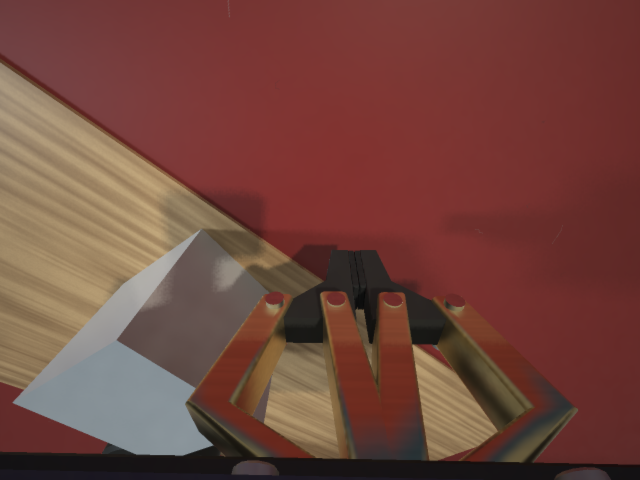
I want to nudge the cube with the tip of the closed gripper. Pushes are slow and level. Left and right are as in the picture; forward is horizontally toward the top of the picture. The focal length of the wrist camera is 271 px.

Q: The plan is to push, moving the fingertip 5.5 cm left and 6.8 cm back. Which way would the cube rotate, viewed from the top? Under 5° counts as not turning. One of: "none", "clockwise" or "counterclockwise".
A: clockwise

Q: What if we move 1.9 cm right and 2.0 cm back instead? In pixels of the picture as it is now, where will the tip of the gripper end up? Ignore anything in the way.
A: (399, 304)

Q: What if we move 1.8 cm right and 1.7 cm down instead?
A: (394, 235)

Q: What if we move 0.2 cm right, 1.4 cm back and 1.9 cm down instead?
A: (351, 260)
